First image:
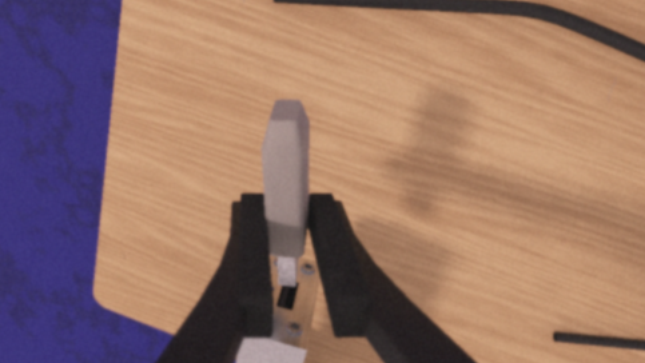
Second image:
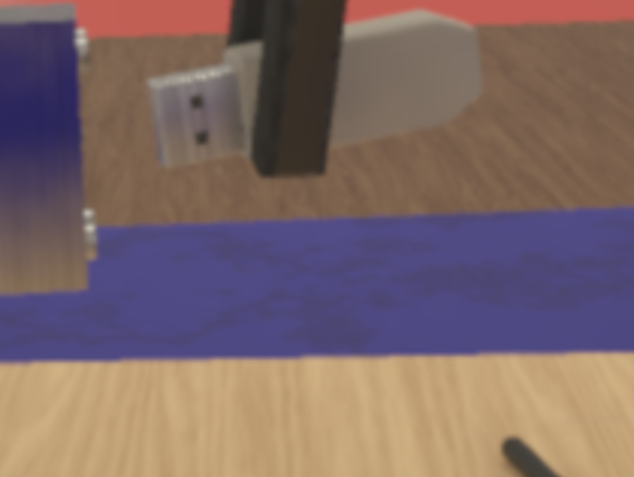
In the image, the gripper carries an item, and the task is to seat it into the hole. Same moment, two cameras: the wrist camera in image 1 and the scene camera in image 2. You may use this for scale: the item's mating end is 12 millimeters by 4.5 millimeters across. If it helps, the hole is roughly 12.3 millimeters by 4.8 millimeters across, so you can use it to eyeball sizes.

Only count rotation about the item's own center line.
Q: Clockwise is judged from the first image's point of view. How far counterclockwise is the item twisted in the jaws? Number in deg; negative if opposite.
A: -11

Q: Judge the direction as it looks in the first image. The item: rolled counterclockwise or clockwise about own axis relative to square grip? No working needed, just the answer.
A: clockwise

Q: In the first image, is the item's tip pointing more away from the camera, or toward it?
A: away

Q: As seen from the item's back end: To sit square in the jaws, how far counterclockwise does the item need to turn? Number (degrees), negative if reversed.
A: +11
